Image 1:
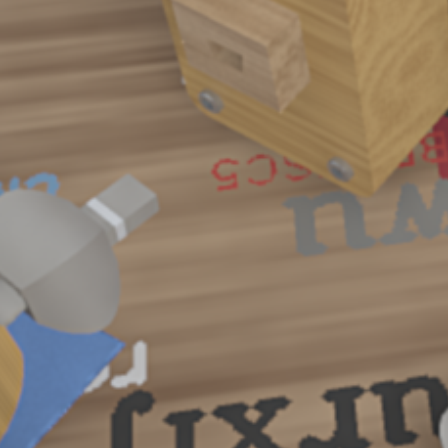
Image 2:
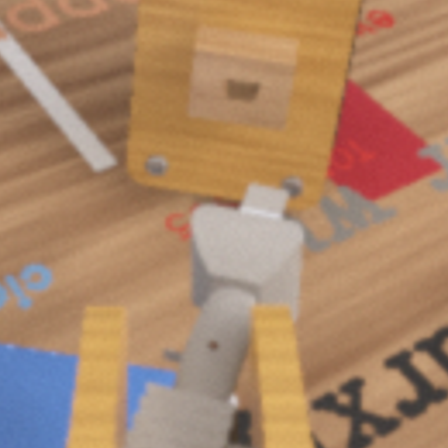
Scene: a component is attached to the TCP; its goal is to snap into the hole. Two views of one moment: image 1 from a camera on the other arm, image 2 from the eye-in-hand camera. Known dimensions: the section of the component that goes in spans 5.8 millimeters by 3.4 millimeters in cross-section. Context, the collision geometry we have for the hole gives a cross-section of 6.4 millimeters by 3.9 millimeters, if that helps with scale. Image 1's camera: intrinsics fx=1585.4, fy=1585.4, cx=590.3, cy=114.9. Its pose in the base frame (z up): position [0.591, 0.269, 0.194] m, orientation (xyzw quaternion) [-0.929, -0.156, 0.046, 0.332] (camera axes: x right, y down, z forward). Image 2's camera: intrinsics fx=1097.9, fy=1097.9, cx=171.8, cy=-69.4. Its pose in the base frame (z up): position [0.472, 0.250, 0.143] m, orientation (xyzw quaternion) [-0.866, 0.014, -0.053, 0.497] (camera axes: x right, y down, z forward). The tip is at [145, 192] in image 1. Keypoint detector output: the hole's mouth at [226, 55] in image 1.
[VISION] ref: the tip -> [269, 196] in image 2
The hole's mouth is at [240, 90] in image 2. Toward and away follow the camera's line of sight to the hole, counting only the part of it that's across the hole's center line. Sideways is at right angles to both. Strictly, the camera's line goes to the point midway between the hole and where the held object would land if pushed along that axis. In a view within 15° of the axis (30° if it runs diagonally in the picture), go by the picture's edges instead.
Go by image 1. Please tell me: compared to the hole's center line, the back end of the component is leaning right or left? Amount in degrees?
8 degrees left
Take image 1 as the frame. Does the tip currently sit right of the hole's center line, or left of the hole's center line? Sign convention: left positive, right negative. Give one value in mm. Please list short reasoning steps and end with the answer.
Tip at [145, 192], hole at [226, 55]
Gap along the axis ≈ 23.2 mm
Pushed straight in, it lands at [262, 74]
Its miss has a component of 38.7 px right
Scale that way ≈ 7.56 px/mm
Offset = 38.7 / 7.56 = 5.1 mm
So: -5.1
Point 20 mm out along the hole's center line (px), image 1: [125, 155]
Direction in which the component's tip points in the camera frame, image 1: [0.65, -0.57, 0.50]
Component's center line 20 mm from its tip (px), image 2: [234, 297]
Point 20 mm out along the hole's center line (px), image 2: [228, 174]
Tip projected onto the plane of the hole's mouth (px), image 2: [278, 96]
